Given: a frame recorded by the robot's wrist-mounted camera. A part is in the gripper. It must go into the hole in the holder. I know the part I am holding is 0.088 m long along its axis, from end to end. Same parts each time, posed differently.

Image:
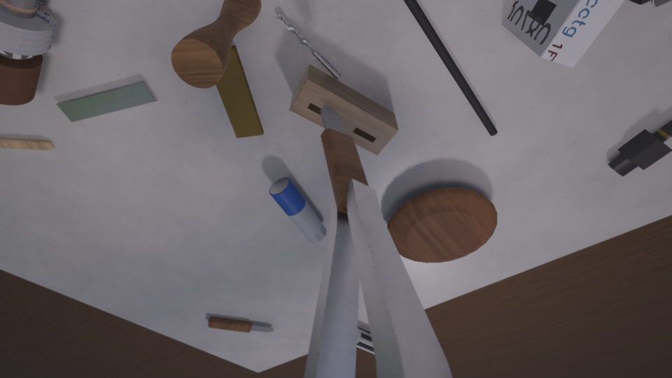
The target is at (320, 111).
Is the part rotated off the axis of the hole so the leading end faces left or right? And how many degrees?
10° left
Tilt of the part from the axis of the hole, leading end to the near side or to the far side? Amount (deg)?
6° to the near side
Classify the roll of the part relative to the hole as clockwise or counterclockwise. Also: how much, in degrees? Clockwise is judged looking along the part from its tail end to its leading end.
0°
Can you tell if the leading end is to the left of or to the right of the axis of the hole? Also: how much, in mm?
5 mm right
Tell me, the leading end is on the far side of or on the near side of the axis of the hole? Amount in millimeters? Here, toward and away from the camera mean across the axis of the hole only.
9 mm to the near side
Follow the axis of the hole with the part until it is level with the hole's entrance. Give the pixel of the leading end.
(328, 99)

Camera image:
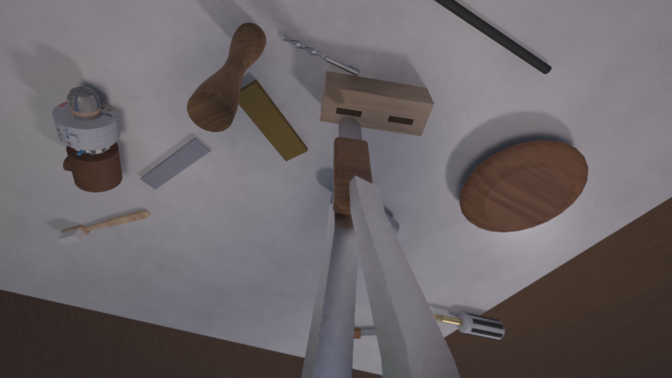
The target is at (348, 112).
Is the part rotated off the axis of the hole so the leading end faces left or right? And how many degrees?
0°
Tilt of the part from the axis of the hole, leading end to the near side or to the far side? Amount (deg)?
0°
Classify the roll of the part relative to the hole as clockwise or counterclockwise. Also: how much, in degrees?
0°
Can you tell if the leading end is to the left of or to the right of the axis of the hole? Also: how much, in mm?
0 mm
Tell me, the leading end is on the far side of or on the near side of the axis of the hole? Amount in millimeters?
0 mm
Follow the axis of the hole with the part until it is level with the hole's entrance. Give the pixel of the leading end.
(348, 112)

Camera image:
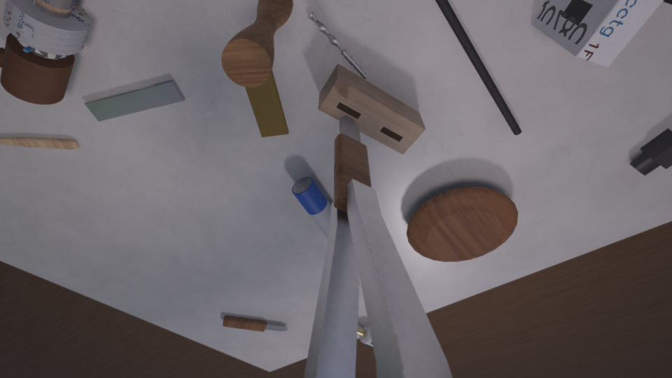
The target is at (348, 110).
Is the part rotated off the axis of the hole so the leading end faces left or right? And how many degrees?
0°
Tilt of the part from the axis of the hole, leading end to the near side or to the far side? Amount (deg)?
0°
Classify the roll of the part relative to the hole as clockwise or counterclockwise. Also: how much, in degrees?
0°
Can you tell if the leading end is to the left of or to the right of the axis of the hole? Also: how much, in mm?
0 mm
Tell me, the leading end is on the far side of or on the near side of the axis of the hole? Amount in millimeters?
0 mm
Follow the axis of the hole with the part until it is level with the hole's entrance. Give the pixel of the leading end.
(348, 110)

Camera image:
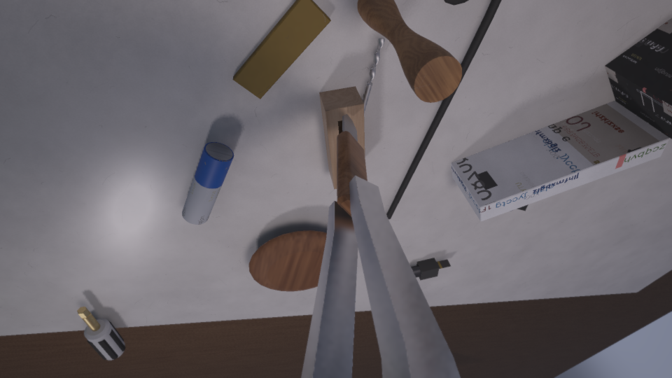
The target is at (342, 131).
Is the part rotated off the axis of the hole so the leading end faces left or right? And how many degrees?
9° right
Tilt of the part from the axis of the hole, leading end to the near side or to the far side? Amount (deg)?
7° to the far side
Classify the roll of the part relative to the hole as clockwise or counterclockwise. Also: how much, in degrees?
32° counterclockwise
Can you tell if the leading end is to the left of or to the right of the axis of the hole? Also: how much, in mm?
8 mm right
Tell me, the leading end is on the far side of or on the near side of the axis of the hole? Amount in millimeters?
10 mm to the near side
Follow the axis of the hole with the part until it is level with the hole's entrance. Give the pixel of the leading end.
(348, 116)

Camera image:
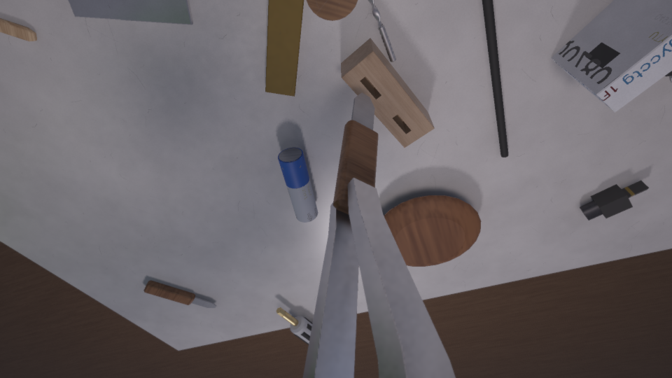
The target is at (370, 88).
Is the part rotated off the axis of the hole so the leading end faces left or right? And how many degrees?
9° right
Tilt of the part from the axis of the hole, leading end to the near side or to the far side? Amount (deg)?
11° to the near side
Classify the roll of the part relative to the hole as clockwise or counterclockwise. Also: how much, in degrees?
18° counterclockwise
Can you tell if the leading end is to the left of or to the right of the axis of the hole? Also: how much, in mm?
4 mm left
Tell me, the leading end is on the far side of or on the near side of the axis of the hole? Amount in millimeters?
3 mm to the near side
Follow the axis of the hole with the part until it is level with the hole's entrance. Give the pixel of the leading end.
(364, 85)

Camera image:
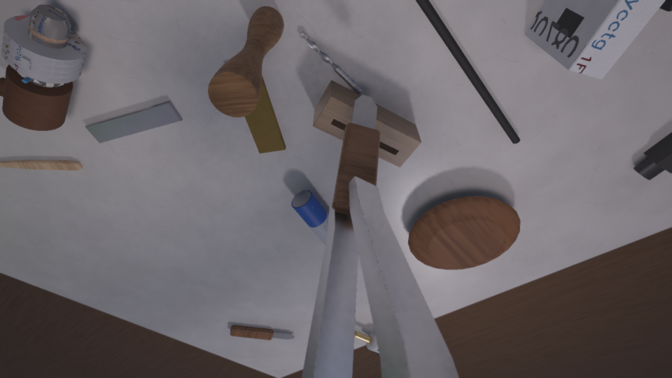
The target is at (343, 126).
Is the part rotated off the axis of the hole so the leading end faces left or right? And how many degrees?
9° right
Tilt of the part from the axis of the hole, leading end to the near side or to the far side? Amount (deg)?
11° to the near side
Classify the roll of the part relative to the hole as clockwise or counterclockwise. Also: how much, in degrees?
14° counterclockwise
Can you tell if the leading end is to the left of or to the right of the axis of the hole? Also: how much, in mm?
17 mm right
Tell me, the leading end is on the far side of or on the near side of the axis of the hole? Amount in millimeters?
23 mm to the near side
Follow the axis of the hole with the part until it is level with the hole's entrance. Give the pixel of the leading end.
(366, 93)

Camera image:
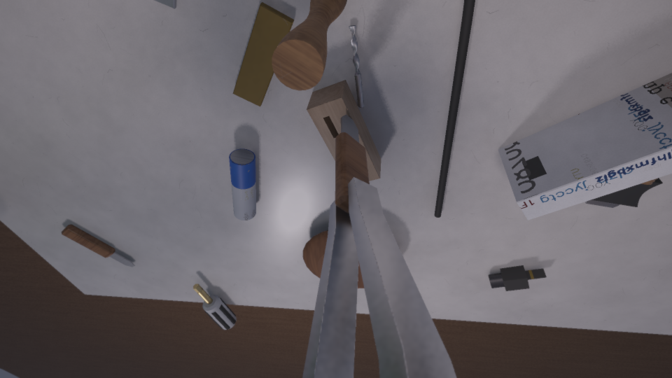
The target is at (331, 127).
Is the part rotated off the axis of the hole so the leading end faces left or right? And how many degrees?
6° left
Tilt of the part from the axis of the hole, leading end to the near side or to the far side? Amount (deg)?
4° to the far side
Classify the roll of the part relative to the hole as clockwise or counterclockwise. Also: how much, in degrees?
23° counterclockwise
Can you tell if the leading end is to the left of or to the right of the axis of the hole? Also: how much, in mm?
10 mm right
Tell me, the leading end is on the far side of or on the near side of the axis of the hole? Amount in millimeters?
11 mm to the near side
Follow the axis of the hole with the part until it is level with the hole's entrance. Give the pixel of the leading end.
(349, 117)

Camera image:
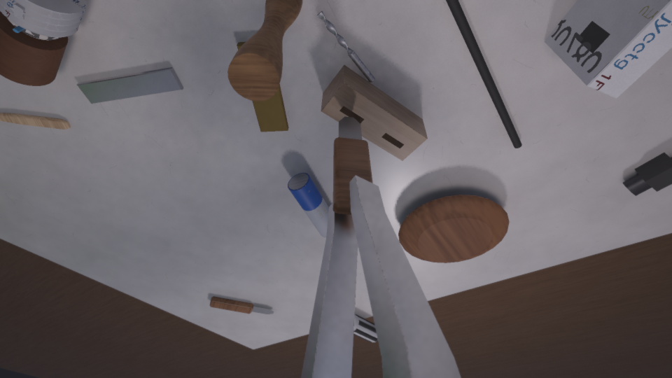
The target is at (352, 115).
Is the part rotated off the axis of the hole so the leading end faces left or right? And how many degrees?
2° left
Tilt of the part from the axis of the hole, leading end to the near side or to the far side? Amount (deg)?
4° to the far side
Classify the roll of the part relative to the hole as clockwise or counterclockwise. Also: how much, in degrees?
28° counterclockwise
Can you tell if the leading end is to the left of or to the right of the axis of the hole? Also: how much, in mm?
2 mm left
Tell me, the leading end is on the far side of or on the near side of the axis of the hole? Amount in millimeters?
0 mm
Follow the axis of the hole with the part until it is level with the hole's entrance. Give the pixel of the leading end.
(349, 115)
